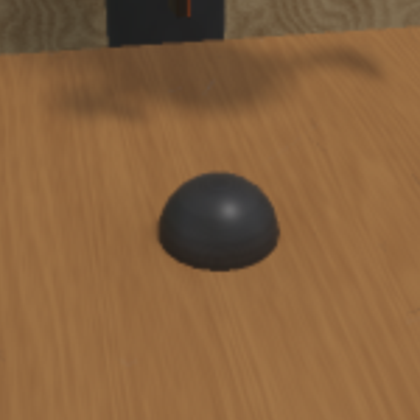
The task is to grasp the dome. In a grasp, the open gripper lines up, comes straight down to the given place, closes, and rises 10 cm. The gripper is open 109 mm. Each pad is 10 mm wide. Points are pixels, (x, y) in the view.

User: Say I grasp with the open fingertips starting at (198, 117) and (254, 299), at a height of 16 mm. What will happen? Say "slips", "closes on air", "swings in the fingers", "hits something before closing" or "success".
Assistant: slips
